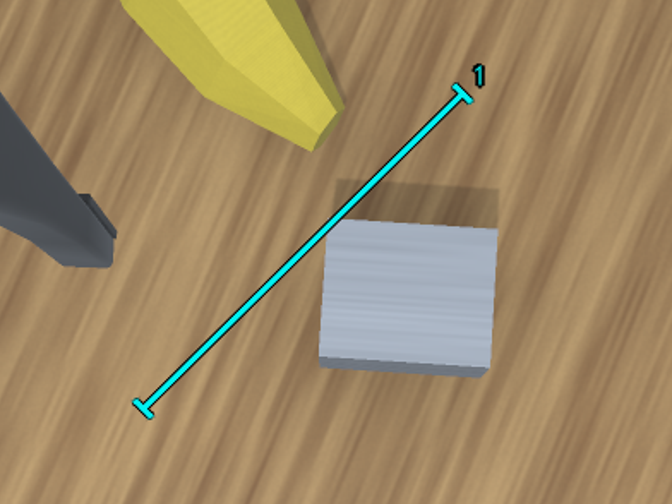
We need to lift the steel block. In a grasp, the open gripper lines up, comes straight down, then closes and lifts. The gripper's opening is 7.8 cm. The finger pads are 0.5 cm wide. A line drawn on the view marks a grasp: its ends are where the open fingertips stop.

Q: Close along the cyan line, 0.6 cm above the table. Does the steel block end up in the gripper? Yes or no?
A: No
